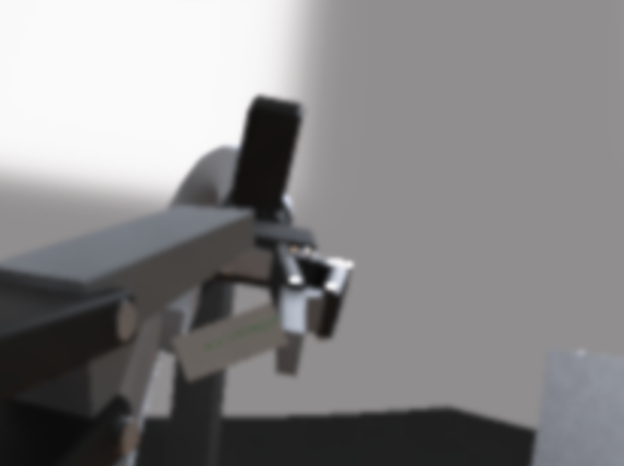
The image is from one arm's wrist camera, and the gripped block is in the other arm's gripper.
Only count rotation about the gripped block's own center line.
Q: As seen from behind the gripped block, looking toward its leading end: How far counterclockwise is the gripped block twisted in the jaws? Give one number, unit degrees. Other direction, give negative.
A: -31

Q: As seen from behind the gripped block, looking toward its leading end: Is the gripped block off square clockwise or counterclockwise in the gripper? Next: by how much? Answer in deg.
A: 31 degrees clockwise

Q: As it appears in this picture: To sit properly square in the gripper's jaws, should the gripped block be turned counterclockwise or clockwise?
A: Clockwise

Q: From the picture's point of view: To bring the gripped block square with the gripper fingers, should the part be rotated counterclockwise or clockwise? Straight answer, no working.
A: Clockwise
